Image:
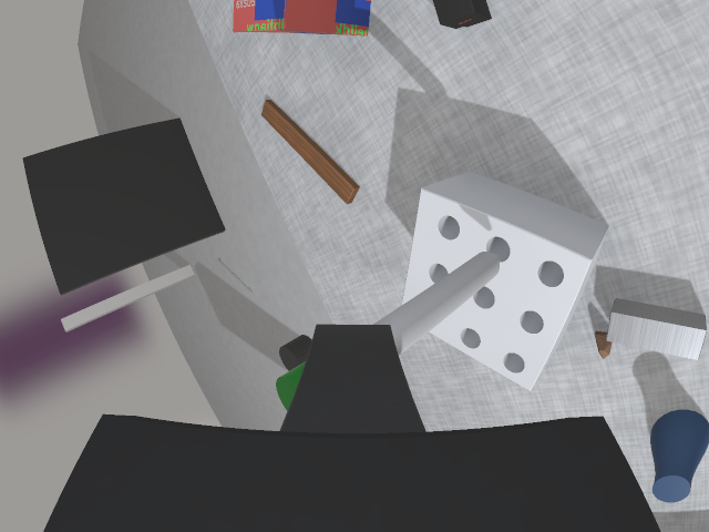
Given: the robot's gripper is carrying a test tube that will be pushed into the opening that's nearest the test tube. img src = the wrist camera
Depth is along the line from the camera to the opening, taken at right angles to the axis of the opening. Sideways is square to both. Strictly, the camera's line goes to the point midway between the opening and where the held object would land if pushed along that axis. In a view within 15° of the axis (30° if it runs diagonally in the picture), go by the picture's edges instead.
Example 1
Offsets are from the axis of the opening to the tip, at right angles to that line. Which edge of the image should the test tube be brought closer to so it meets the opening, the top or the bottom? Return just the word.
top
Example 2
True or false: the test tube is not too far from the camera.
True
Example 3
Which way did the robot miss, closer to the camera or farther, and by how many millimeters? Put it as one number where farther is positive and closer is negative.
-2 mm
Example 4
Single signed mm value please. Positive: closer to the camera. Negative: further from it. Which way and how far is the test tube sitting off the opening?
2
